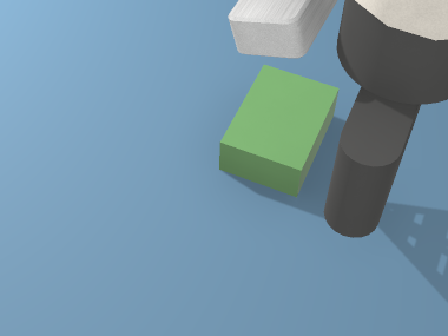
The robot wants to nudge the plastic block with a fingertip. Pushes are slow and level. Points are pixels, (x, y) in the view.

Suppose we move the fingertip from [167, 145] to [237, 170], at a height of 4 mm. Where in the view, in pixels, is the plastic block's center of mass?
[279, 128]

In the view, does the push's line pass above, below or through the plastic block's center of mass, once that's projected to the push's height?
Below it

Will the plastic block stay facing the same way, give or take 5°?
No
